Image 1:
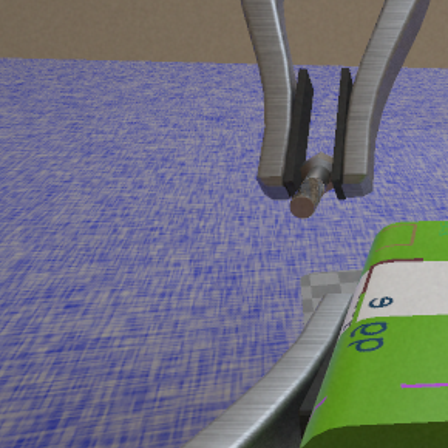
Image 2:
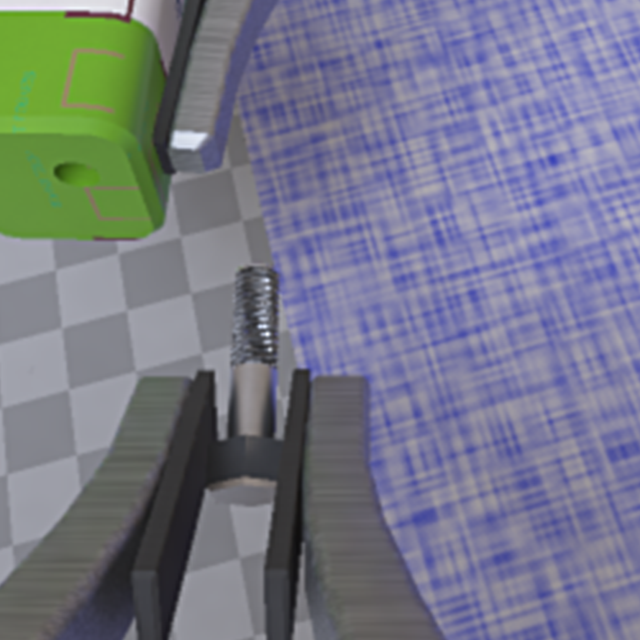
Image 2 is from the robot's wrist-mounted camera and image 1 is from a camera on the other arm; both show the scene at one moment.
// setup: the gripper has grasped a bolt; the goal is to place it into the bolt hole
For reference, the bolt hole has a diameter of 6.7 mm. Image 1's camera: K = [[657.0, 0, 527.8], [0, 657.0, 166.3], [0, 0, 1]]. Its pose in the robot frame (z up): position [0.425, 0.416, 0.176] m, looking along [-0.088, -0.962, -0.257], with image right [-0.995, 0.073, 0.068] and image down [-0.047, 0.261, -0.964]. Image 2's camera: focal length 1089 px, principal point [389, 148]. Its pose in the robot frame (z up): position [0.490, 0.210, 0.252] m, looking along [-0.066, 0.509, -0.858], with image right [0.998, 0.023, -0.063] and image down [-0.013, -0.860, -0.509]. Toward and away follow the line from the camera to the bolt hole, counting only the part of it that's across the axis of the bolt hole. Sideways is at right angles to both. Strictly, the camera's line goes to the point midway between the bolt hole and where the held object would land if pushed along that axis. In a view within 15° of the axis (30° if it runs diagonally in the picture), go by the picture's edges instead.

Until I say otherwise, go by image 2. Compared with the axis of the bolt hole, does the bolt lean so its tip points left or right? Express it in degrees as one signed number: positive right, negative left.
-3
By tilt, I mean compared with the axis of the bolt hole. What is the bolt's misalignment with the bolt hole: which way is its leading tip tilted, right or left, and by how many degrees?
Left, 3 degrees
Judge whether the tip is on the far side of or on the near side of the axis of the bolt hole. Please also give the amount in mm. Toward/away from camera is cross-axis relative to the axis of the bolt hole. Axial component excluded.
near side, 14.7 mm
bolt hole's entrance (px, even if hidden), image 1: [422, 272]
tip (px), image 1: [302, 207]
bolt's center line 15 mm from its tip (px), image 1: [313, 186]
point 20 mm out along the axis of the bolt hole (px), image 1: [428, 235]
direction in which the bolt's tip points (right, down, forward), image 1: [0.12, 0.30, -0.95]
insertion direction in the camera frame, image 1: [0.08, 0.30, -0.95]
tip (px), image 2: [257, 272]
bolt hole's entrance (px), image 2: [76, 174]
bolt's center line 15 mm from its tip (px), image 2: [253, 382]
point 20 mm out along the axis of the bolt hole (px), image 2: [51, 300]
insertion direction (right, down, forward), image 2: [0.02, -0.84, 0.54]
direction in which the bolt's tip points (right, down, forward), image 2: [-0.03, -0.84, 0.54]
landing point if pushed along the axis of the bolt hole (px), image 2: [269, 147]
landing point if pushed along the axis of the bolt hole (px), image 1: [278, 241]
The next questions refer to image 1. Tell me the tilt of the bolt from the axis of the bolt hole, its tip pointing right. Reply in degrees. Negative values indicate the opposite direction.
2
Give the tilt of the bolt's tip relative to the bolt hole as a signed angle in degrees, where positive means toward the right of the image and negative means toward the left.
+2°
